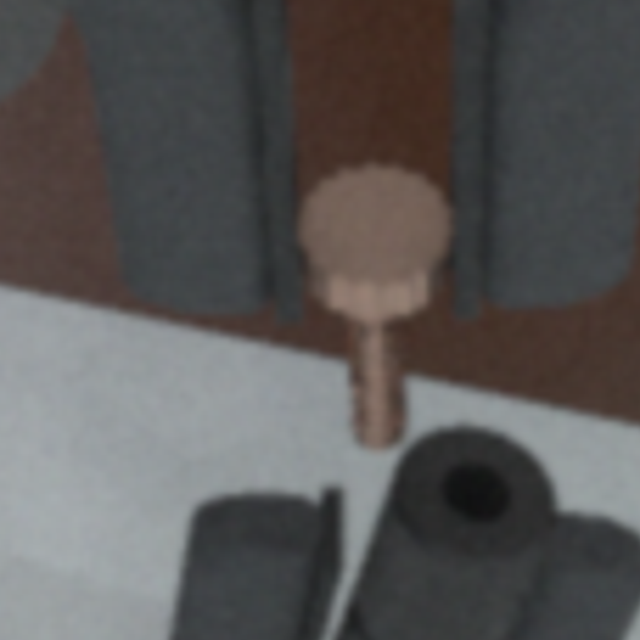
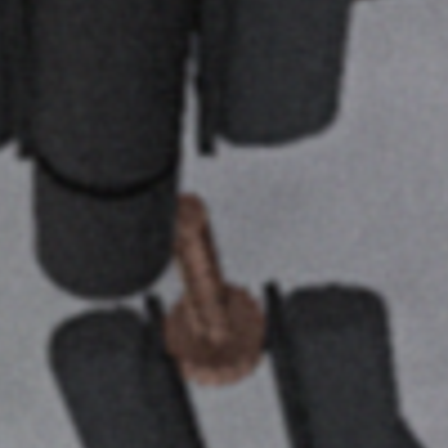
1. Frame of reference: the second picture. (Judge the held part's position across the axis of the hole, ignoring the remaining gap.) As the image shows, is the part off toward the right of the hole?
Yes

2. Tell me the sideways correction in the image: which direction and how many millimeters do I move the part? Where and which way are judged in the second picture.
Left, 4.8 mm

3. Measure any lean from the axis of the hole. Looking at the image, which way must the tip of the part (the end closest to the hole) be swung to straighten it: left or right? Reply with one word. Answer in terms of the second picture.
right

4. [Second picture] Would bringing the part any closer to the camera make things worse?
No

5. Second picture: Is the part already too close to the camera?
No

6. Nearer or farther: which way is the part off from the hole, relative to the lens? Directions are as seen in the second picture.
Farther
